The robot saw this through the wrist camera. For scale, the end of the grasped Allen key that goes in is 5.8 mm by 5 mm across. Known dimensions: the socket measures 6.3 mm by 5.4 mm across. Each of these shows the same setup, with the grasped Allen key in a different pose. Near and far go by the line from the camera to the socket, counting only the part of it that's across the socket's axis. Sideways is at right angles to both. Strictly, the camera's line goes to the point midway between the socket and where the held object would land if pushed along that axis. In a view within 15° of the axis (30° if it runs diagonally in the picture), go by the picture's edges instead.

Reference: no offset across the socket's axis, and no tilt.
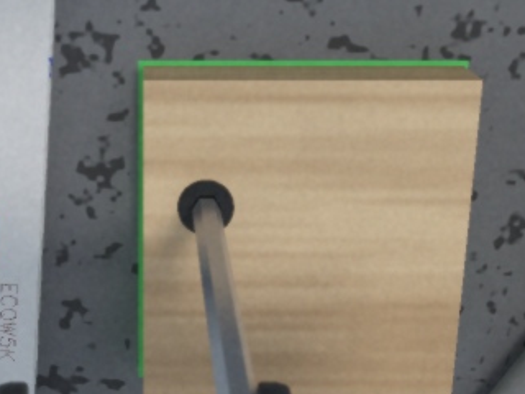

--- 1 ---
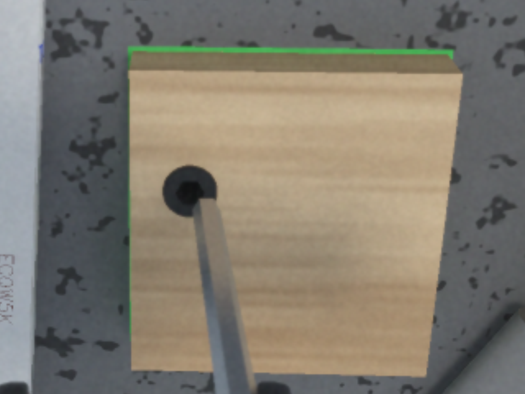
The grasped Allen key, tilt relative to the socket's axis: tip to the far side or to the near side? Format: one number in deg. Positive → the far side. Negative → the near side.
5.3

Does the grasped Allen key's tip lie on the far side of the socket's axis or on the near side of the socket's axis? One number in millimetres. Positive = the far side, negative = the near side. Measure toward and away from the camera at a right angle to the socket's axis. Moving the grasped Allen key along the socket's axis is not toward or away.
0
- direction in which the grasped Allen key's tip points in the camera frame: [0.00, -0.30, 0.95]
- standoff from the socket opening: 8 mm

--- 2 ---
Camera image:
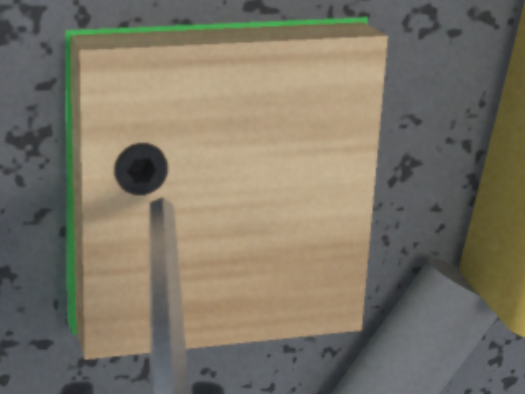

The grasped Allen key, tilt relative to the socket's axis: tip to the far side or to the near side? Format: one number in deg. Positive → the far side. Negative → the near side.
8.3

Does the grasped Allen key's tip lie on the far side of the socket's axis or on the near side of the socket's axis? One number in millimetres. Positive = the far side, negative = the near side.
4
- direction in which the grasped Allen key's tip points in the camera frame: [0.00, -0.30, 0.95]
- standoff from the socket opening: 13 mm

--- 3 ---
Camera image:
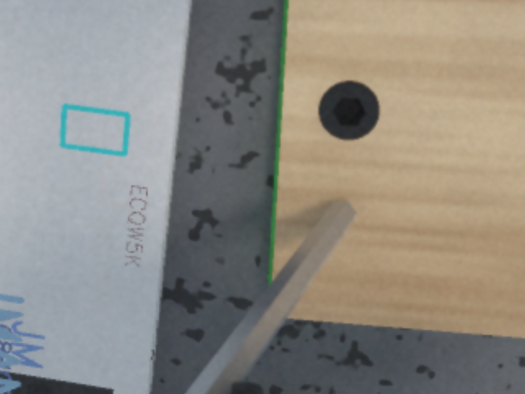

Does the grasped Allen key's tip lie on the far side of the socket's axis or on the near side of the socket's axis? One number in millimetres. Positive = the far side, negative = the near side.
20
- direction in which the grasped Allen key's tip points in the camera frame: [0.41, -0.30, 0.86]
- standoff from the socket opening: 1 mm

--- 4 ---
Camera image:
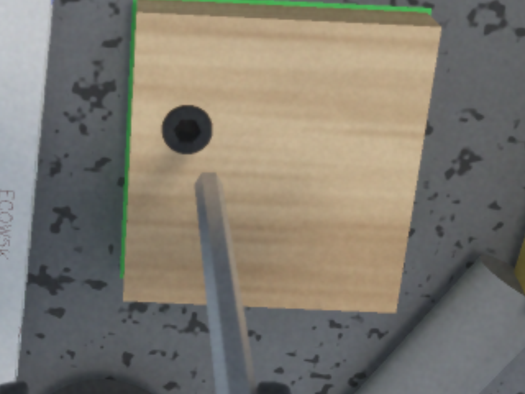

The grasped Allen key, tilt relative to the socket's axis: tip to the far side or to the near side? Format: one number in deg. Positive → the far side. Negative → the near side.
0.0

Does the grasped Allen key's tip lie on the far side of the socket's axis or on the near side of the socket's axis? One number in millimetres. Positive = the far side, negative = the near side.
1
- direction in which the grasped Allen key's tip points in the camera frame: [0.00, -0.38, 0.93]
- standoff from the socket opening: 29 mm

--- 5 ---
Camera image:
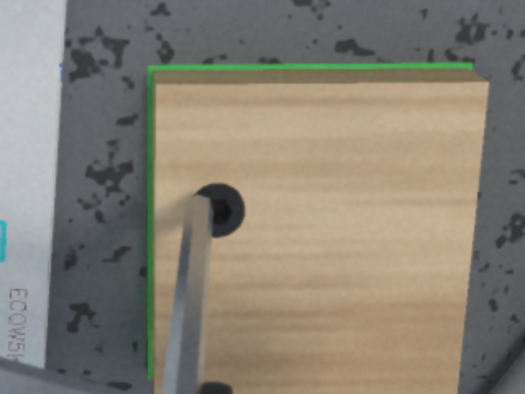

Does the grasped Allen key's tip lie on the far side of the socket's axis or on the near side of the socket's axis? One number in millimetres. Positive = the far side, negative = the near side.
-3
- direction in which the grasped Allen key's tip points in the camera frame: [0.08, -0.31, 0.95]
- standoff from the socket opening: 2 mm
